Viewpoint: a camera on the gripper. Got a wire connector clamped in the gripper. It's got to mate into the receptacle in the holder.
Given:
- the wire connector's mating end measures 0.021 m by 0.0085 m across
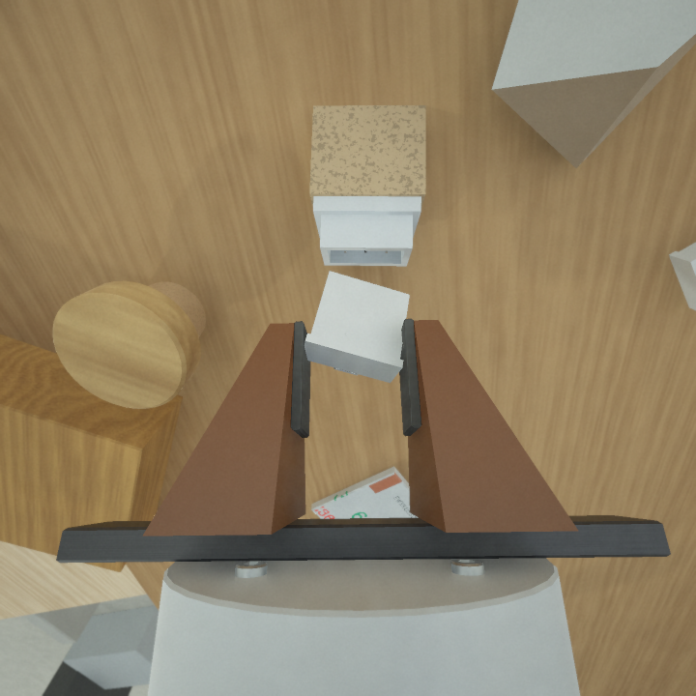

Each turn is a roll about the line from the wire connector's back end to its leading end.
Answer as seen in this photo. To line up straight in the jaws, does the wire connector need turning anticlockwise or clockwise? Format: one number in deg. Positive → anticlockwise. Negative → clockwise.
13
